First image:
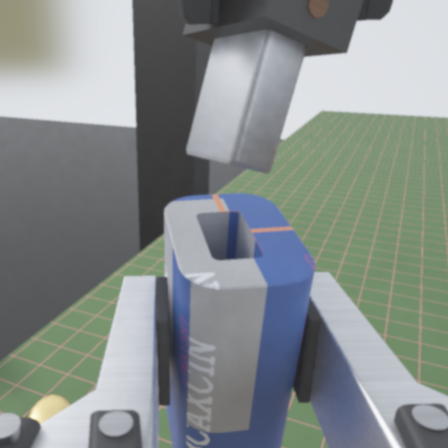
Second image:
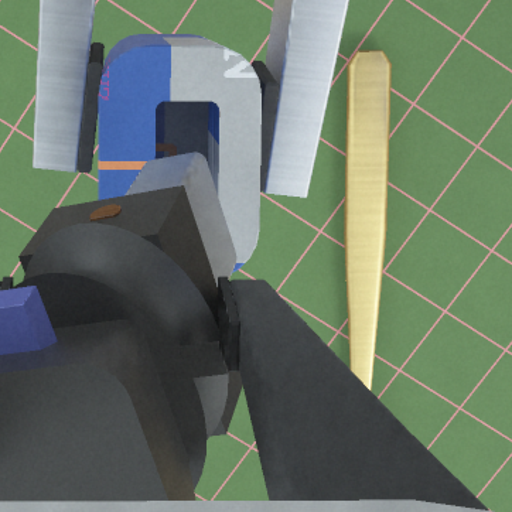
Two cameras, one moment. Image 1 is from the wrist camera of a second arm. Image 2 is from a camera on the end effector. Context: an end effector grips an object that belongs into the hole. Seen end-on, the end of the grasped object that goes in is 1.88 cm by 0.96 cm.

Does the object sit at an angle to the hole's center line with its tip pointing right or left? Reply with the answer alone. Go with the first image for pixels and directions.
left
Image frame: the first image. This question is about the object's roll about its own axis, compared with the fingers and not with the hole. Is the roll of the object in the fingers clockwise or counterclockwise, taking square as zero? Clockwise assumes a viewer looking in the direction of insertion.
counterclockwise
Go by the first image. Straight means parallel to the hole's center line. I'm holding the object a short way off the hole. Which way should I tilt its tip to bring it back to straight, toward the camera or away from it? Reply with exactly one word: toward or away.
away
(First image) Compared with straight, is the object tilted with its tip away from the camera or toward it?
It's tilted with its tip toward the camera.
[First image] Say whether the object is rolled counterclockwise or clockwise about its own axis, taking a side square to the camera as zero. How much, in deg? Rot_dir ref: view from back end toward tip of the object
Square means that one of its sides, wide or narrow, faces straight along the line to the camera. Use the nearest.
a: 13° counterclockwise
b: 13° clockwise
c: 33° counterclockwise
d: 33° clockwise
c
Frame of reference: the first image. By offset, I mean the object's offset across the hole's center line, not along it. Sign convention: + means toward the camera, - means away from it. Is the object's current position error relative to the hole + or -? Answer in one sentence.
The error is -.
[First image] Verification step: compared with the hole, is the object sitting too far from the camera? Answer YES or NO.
YES
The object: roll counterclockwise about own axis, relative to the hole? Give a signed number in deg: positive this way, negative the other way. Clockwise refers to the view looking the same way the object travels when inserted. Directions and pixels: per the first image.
16
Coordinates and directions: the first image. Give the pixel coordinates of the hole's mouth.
(227, 233)
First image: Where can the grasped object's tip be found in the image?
(225, 163)
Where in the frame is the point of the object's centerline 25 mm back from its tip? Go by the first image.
(260, 32)
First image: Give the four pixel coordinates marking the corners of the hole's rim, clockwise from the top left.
(195, 213), (239, 210), (265, 257), (213, 261)
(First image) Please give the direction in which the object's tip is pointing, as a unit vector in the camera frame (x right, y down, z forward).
[-0.24, 0.95, 0.19]
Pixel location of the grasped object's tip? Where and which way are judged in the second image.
(191, 211)
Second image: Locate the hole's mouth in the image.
(187, 162)
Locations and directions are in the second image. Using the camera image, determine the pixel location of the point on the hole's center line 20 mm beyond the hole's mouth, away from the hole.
(195, 181)
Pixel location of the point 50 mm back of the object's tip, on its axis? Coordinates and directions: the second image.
(86, 418)
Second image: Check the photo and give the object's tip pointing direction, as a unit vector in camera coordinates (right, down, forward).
[0.27, -0.42, 0.87]
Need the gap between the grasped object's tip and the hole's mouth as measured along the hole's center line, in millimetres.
13 mm
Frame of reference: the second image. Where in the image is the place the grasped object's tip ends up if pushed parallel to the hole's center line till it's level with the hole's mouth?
(186, 196)
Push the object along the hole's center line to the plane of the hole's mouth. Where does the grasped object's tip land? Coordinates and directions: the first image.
(221, 220)
